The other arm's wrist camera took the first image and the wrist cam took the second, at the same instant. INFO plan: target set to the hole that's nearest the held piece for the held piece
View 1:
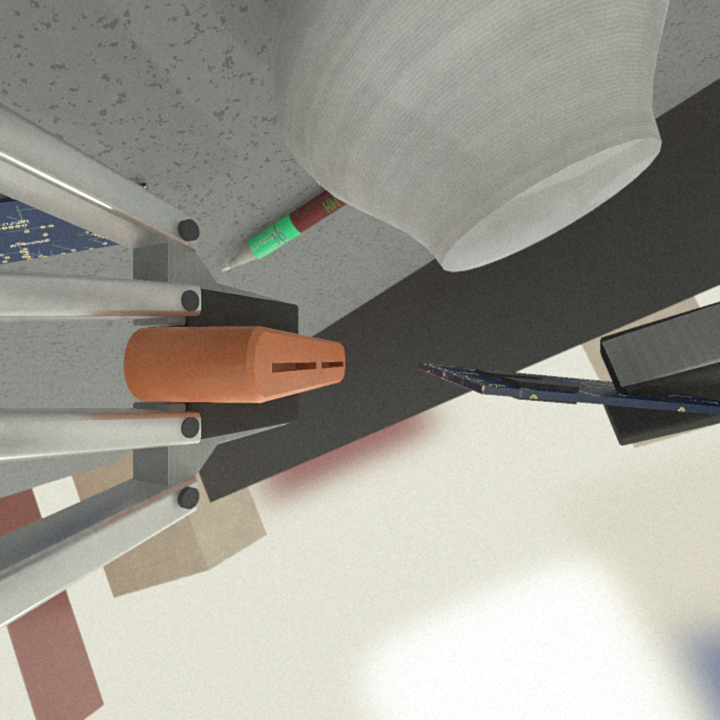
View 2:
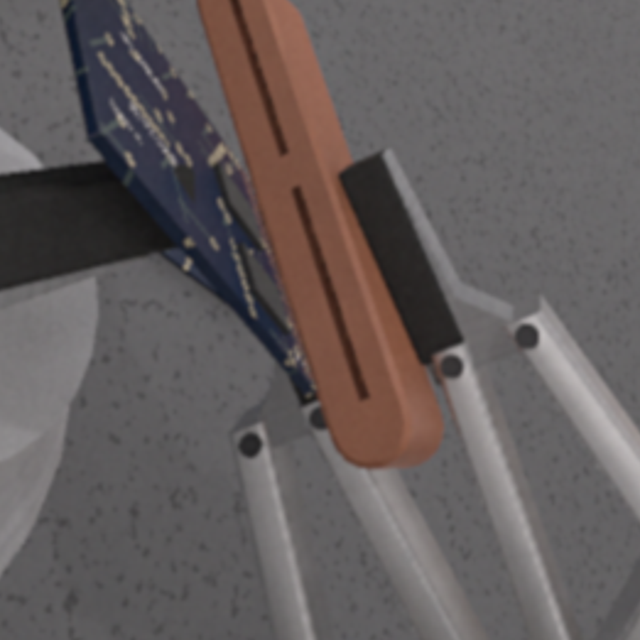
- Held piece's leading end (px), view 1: (443, 375)
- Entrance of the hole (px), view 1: (298, 366)
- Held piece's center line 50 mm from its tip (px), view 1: (636, 393)
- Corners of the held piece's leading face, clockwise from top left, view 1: (418, 363), (481, 385), (480, 394), (418, 368)
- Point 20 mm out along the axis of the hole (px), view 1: (379, 366)
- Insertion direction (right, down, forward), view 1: [-0.99, 0.00, 0.13]
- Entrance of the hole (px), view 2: (328, 289)
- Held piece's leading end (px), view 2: (274, 277)
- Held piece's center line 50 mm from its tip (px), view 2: (127, 82)
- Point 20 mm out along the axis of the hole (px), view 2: (290, 273)
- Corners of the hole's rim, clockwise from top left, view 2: (290, 188), (299, 184), (370, 397), (359, 402)
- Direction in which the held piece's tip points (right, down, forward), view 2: [0.30, 0.60, 0.74]
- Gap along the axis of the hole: 0.0349 m
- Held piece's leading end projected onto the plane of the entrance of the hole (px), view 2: (345, 304)
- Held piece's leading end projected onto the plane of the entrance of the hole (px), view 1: (293, 375)
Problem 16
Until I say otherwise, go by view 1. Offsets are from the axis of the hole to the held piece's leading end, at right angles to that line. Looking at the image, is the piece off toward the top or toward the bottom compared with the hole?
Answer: It's off toward the bottom of the image.
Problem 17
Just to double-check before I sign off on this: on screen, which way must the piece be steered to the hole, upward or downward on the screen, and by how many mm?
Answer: Upward, 2.1 mm
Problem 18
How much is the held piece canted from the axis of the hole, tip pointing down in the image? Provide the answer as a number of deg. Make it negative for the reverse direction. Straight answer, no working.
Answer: -5
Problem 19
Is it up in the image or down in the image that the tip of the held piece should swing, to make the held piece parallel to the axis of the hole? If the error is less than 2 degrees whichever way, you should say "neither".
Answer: Down
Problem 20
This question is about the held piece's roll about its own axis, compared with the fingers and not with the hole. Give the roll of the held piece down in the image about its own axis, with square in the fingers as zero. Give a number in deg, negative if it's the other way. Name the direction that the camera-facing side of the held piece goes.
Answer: 32
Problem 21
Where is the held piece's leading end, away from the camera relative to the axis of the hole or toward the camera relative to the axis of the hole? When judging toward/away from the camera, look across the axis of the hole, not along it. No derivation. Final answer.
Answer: Toward
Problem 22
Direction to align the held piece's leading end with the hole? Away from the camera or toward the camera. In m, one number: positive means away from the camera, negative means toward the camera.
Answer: 0.0036
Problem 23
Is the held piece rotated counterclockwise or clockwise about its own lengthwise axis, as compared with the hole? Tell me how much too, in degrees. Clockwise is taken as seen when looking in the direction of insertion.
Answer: Counterclockwise, 5 degrees
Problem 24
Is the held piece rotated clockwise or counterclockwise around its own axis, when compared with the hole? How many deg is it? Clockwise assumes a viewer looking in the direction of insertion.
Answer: Counterclockwise, 5 degrees
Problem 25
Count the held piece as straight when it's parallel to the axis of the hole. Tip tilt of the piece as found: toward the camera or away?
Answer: As found, the tip is tilted 18° toward the camera.
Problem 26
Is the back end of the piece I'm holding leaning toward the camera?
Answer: No.
